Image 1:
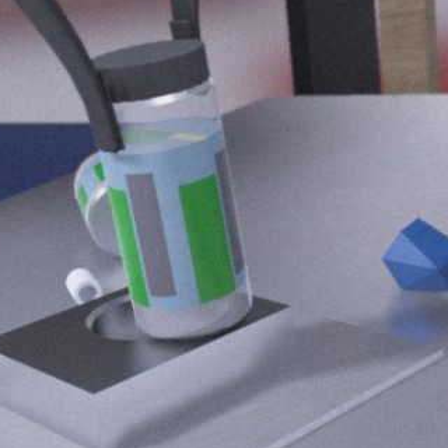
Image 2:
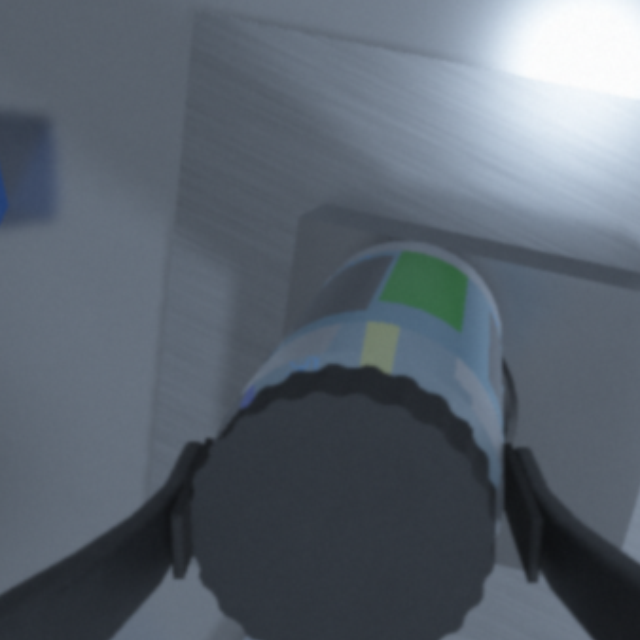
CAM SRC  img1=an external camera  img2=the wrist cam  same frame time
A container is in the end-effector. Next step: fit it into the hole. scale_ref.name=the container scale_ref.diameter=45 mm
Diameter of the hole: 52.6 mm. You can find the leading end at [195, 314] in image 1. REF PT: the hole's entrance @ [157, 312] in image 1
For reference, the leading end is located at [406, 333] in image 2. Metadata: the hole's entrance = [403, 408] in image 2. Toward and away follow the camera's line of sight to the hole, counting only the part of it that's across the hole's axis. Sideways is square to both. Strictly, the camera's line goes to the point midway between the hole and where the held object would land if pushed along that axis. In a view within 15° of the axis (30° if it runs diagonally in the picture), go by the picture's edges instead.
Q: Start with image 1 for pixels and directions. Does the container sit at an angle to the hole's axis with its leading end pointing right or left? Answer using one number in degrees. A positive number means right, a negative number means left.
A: 4
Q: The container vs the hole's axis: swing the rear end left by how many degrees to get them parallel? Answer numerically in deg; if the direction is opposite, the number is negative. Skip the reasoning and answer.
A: -4
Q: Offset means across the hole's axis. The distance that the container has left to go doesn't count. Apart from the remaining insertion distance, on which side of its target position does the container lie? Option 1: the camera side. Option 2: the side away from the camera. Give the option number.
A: 1
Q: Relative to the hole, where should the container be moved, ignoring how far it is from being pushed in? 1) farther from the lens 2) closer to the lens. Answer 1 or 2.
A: 1
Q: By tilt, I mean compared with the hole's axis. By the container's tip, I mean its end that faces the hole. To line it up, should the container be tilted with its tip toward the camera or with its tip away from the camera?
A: Tilt it 3° with its tip toward the camera.
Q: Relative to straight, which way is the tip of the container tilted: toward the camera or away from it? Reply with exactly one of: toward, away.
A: away
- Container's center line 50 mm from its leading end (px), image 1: [171, 191]
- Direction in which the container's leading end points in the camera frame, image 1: [0.17, 0.93, 0.32]
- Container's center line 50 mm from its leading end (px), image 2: [382, 406]
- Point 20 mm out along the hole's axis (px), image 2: [388, 438]
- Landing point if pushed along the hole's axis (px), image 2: [408, 330]
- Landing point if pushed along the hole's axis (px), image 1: [195, 320]
